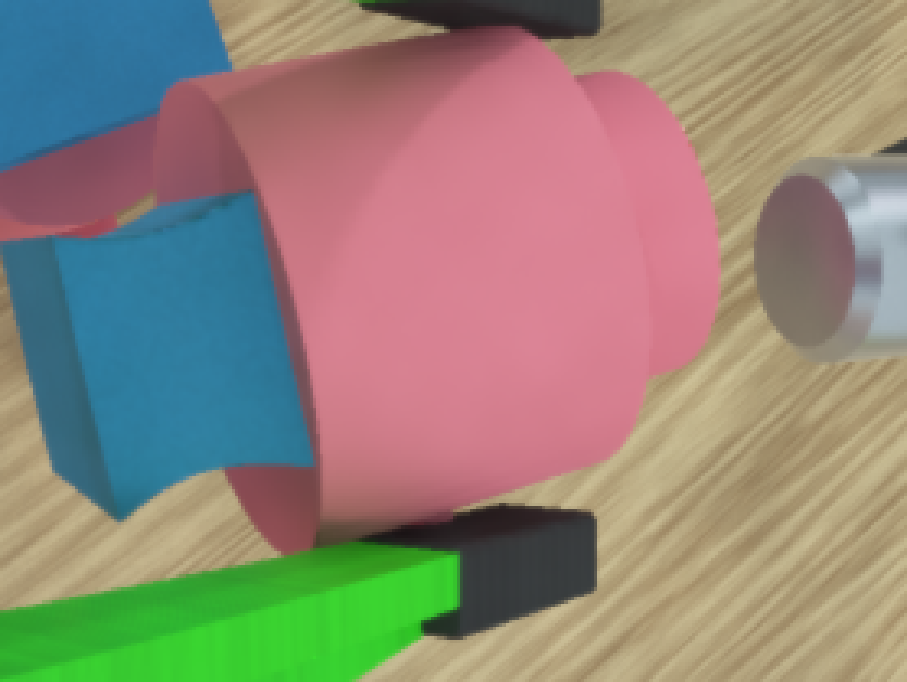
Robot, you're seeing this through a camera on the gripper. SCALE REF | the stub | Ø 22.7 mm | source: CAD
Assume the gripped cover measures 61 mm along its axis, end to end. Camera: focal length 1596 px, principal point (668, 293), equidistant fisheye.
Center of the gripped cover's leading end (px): (633, 221)
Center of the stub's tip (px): (802, 261)
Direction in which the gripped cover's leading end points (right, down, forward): [0.84, -0.23, 0.50]
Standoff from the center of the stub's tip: 18.3 mm
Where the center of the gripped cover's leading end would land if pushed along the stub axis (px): (778, 216)

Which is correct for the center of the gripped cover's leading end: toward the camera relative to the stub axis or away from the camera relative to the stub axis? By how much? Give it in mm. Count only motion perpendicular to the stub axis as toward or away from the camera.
4.1 mm away

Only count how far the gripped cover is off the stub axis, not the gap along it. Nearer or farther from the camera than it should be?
farther

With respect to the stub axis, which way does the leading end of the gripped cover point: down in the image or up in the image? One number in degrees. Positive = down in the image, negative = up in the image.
-10.0

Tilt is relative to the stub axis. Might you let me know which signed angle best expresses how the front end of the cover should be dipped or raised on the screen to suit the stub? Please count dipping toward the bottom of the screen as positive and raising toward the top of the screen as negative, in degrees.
+10.0°
